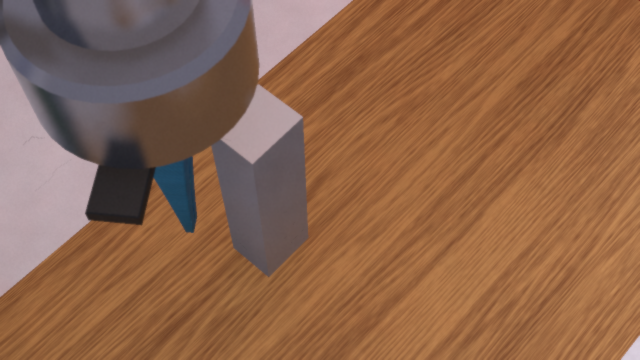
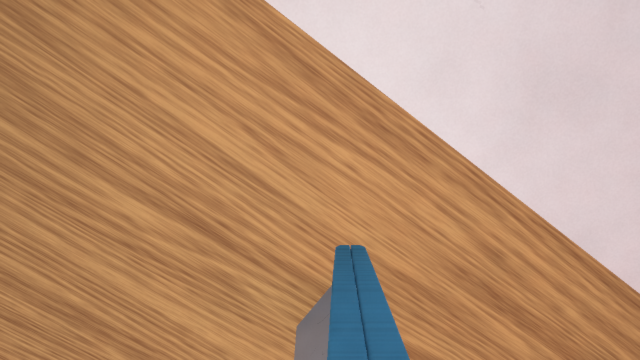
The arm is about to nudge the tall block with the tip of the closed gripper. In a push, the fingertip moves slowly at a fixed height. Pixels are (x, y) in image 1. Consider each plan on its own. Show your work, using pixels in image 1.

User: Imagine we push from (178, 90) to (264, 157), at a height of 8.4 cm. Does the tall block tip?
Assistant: Center of mass: (264, 190)
The push is 8.4 cm up, and the edge of the base is 1.2 cm past the center of mass.
Tipping takes table friction over about 0.1, and most tables have more.
Answer: Yes.

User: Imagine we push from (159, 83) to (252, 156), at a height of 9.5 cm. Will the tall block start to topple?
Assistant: Center of mass: (264, 190)
The push is 9.5 cm up, and the edge of the base is 1.3 cm past the center of mass.
Tipping takes table friction over about 0.1, and most tables have more.
Answer: Yes
